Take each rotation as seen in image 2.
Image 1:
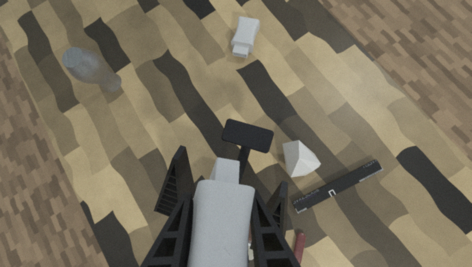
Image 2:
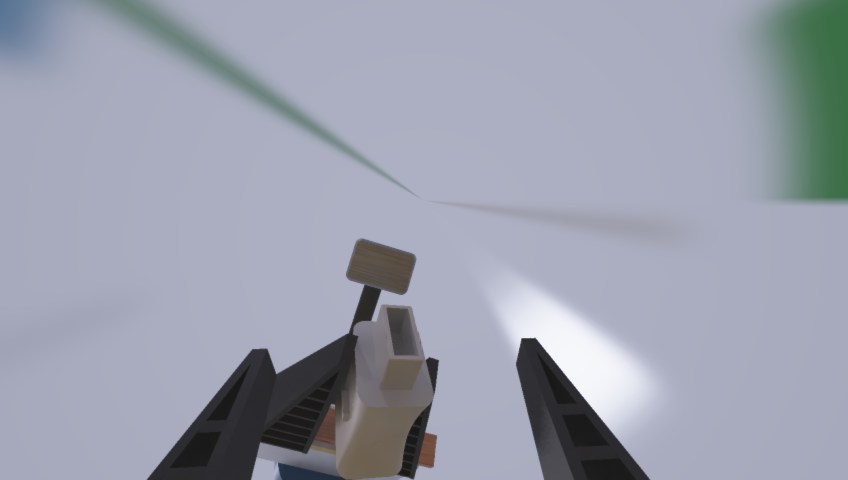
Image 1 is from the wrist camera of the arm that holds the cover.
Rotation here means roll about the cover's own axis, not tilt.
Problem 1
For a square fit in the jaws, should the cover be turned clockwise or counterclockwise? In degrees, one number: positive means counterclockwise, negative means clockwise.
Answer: -14
